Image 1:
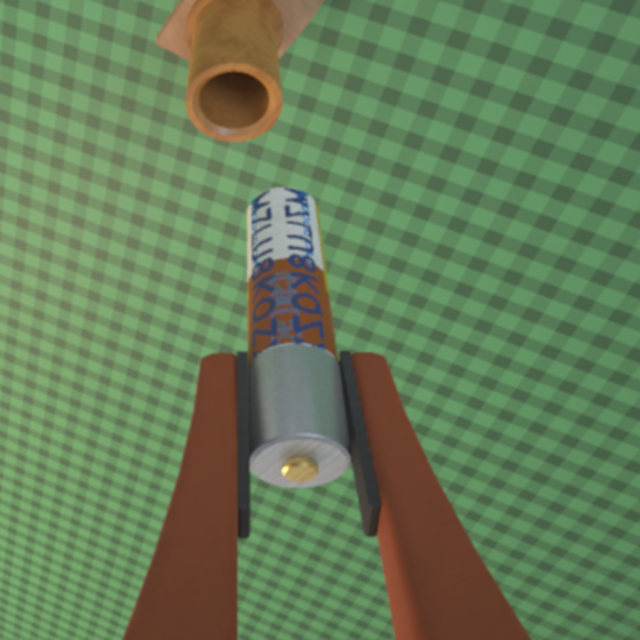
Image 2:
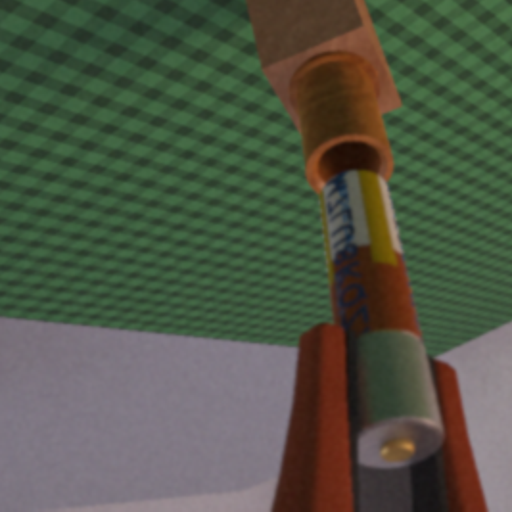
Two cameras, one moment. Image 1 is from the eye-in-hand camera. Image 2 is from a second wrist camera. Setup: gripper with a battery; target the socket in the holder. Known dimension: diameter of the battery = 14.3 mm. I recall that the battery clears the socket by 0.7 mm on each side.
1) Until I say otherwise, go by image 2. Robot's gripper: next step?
Shift the battery 14.2 mm away from the camera. Then guide it straight in.
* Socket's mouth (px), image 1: [234, 104]
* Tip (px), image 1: [282, 212]
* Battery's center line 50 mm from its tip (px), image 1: [300, 464]
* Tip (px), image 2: [354, 194]
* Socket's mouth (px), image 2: [349, 169]
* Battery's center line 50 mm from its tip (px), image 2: [396, 445]
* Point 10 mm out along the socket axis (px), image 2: [355, 198]
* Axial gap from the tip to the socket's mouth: 22.8 mm
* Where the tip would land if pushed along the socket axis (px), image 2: [340, 124]
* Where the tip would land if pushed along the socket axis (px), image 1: [277, 140]
